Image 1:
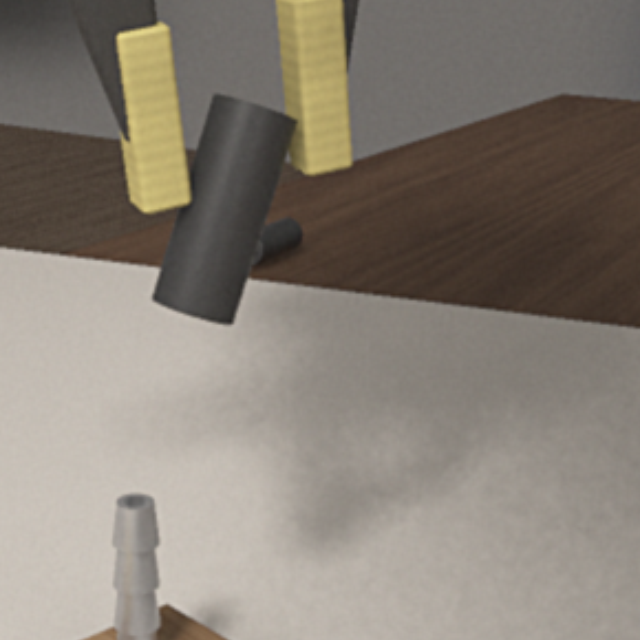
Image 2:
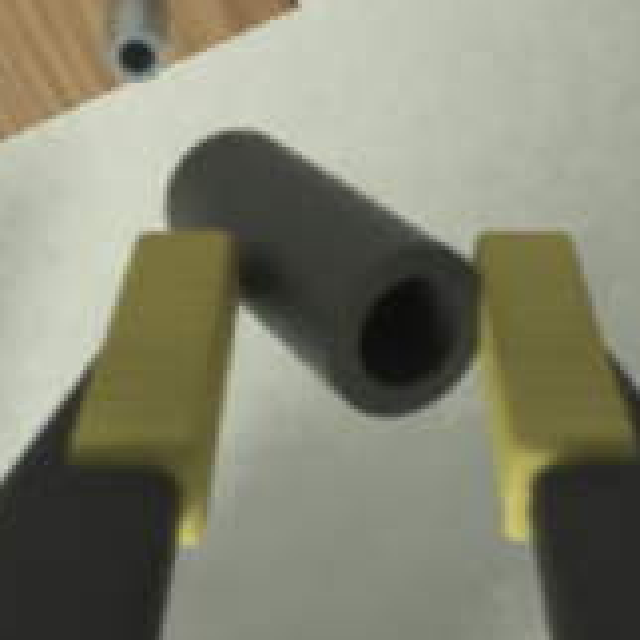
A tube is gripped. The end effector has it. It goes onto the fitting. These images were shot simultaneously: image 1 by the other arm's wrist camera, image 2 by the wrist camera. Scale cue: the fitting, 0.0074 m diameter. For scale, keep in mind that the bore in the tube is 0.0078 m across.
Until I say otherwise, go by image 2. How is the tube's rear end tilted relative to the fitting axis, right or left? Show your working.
Leading end at (231, 196)
20 mm back along its center line: (344, 282)
If it were straight, that would be at (249, 324)
The difference has a component of 97.6 px right
At about 14.41 px/mm, that's 97.6 / 14.41 = 6.8 mm
Its rear end leans asin(6.8 / 20) = 20° that way, so its leading end points left
Answer: right
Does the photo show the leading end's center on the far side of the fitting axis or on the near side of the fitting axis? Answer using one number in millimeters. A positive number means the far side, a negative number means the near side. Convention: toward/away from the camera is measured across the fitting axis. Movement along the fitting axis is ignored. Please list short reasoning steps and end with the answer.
Image 2: leading end at (231, 196), fitting at (136, 56)
Image 1: leading end at (191, 312), fitting at (135, 501)
Let g be the gap along the axis, d the offset away from image 2's camera, and s the offset to the right in image 2
s ≈ 7.8 mm
In image 2 it looks 11.3 mm out along the axis: 0.33 g + 0.94 d - 0.09 s = 11.3
In image 1 it looks 26.3 mm out along the axis: 0.9 g - 0.42 d + 0.12 s = 26.3
Solving: g = 29.3 mm, d = 2.5 mm
Answer: 2.5
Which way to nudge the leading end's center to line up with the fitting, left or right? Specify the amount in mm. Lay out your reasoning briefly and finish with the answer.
Leading end at (231, 196), fitting at (136, 56)
Gap along the axis ≈ 29.3 mm
Pushed straight on, it lands at (214, 75)
Its miss has a component of 76.2 px right
Scale that way ≈ 9.73 px/mm
Offset = 76.2 / 9.73 = 7.8 mm
Answer: 7.8 mm left
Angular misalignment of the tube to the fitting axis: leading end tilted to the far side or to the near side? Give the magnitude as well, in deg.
6° to the far side
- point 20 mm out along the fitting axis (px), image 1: (134, 375)
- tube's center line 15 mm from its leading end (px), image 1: (224, 208)
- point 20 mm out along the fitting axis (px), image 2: (135, 132)
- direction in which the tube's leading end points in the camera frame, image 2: [-0.51, -0.29, 0.81]
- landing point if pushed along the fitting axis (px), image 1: (190, 501)
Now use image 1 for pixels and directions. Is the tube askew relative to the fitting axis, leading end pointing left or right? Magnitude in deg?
17° left
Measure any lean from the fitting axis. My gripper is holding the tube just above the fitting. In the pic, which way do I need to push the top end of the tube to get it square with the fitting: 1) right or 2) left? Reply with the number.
2
